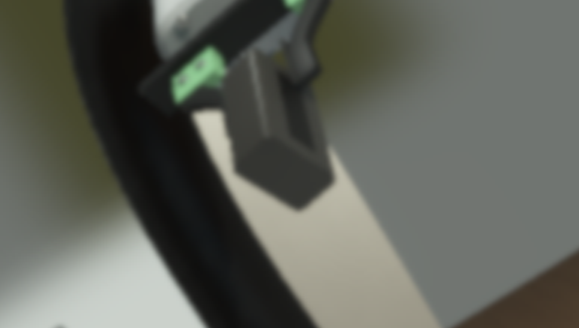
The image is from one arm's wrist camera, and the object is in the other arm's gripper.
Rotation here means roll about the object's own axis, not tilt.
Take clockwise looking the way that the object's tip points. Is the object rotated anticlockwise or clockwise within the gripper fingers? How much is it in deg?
Clockwise, 8°
